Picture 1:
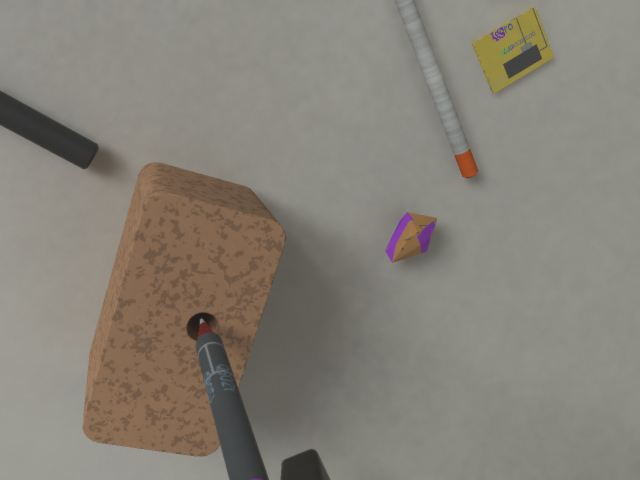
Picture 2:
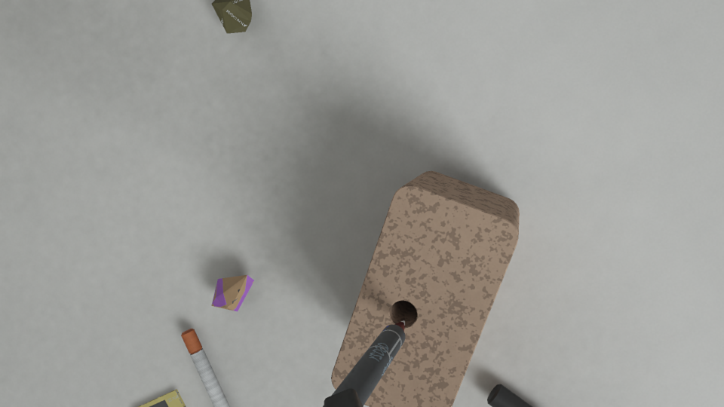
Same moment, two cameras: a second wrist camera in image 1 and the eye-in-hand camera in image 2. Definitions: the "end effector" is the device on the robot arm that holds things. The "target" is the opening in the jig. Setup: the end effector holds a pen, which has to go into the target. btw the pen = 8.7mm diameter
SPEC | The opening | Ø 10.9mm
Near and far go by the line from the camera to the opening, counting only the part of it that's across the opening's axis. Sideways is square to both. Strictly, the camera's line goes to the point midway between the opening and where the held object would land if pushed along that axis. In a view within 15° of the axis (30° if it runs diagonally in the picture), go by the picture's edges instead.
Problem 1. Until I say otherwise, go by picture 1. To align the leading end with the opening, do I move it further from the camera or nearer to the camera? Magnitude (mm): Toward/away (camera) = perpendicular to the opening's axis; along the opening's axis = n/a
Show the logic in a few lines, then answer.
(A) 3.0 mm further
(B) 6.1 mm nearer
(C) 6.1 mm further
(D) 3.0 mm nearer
Picture 1: leading end at [201, 319], opening at [202, 327]
Picture 2: leading end at [403, 321], opening at [403, 314]
Let g be the gap along the axis, d the offset away from picture 1's camera, and s the offset to the right in picture 1
s ≈ 0.3 mm
In picture 1 it looks -2.7 mm out along the axis: 0.4 g + 0.92 d = -2.7
In picture 2 it looks 2.4 mm out along the axis: 0.36 g - 0.72 d + 0.6 s = 2.4
Solving: g = 0.2 mm, d = -3.0 mm
So: A

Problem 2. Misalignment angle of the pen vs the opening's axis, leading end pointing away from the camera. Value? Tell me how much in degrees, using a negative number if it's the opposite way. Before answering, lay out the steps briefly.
Leading end at [201, 319]
50 mm back along its center line: [223, 394]
If it were straight, that would be at [220, 387]
The difference has a component of 7.7 px further from the camera
At about 3.16 px/mm, that's 7.7 / 3.16 = 2.4 mm
Its back end leans asin(2.4 / 50) = 3° that way, so its leading end points nearer to the camera
So: -3
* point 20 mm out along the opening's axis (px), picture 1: [209, 351]
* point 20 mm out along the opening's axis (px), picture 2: [393, 331]
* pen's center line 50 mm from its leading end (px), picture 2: [372, 365]
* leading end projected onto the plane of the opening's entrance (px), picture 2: [403, 321]
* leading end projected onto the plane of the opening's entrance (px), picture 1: [201, 319]

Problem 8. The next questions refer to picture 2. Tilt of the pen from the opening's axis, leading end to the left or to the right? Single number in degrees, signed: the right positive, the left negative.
2

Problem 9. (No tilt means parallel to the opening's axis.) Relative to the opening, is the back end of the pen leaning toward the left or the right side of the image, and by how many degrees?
Toward the left side, 2 degrees

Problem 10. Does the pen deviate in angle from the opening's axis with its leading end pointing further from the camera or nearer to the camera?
further
